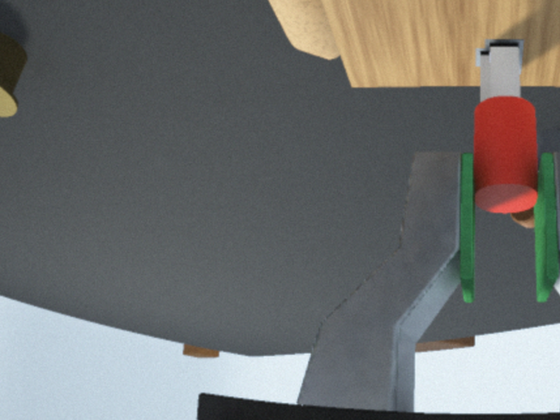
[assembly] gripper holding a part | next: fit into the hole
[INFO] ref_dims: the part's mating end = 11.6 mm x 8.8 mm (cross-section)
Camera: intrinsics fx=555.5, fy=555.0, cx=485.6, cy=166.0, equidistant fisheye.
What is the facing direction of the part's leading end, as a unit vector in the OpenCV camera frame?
[0.00, -0.90, 0.44]

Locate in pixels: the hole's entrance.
(503, 57)

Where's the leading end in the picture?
(503, 61)

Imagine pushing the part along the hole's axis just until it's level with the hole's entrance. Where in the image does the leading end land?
(503, 57)

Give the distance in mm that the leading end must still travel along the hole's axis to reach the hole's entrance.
1.1 mm

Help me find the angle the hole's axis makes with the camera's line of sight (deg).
53

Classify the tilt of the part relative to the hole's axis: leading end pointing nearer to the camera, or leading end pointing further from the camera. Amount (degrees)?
0°

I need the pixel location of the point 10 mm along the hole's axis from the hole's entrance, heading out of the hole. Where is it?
(504, 91)
